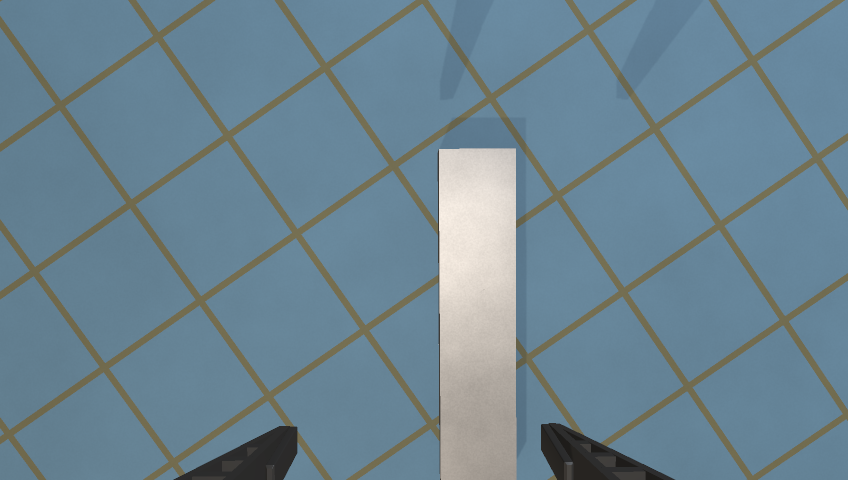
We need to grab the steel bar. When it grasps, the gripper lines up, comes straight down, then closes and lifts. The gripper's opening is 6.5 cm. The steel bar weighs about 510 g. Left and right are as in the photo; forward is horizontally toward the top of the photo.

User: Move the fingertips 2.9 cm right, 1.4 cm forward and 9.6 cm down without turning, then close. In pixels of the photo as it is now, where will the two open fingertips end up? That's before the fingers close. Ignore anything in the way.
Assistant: (410, 320) and (556, 319)

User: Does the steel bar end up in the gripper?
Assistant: Yes.
